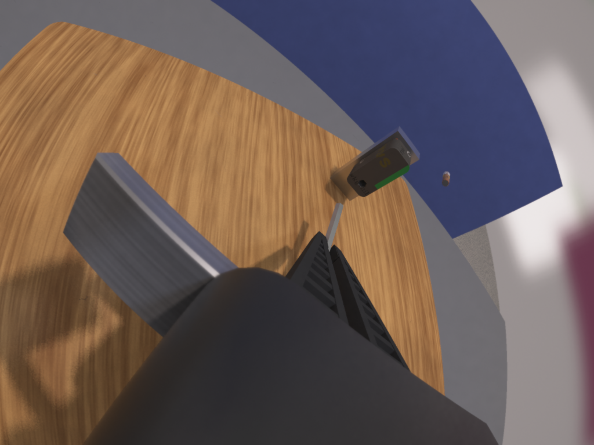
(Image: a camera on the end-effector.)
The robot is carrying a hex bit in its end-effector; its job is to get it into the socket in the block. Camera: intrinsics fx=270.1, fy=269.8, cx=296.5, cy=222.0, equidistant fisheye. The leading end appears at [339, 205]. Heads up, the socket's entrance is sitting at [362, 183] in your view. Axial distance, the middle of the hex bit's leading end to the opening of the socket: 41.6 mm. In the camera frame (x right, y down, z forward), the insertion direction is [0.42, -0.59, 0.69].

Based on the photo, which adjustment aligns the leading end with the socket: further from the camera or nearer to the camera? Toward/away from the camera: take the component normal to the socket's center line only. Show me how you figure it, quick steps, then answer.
Leading end at [339, 205], socket at [362, 183]
Gap along the axis ≈ 41.6 mm
Pushed straight in, it lands at [356, 174]
Its miss has a component of 5.4 px nearer to the camera
Scale that way ≈ 1.15 px/mm
Offset = 5.4 / 1.15 = 4.7 mm
=> Further

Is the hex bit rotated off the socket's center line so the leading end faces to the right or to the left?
Left

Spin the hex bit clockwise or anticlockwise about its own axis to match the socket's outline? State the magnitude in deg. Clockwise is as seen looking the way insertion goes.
Hard to tell from this view: probably between 41 deg clockwise and 2 deg clockwise. A closer look or another angle would help.

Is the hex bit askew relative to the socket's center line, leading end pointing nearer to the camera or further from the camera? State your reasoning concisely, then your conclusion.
Leading end at [339, 205]
20 mm back along its center line: [331, 230]
If it were straight, that would be at [328, 225]
The difference has a component of 3.3 px further from the camera
At about 1.3 px/mm, that's 3.3 / 1.3 = 2.5 mm
Its back end leans asin(2.5 / 20) = 7° that way, so its leading end points nearer to the camera
=> Nearer
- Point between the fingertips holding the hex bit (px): [326, 244]
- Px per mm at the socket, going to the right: 1.4
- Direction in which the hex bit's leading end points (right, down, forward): [0.32, -0.73, 0.61]
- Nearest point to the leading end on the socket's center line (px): [346, 215]
